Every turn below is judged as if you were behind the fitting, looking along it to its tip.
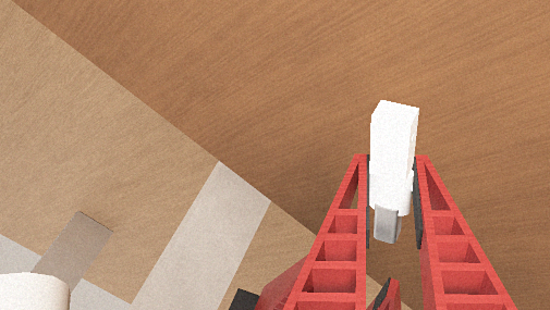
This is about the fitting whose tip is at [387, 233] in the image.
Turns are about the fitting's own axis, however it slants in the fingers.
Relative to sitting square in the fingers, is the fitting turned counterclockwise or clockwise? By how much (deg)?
20° clockwise
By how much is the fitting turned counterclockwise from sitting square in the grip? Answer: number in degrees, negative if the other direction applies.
-20
